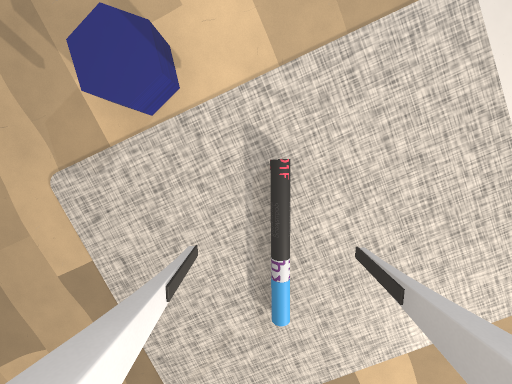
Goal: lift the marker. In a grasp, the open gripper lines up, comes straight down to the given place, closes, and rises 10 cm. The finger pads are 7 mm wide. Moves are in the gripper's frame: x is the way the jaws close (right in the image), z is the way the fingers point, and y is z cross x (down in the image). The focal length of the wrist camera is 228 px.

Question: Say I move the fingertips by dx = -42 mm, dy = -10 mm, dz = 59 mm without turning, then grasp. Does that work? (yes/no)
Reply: no

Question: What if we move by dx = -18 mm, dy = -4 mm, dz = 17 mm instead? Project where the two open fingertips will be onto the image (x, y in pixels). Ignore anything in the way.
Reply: [177, 234] and [317, 235]

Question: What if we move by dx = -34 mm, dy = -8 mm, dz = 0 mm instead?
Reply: [138, 236] and [296, 238]

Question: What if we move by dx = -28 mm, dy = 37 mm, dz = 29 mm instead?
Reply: [172, 282] and [296, 283]

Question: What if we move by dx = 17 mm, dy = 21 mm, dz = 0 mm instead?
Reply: [228, 284] and [382, 286]
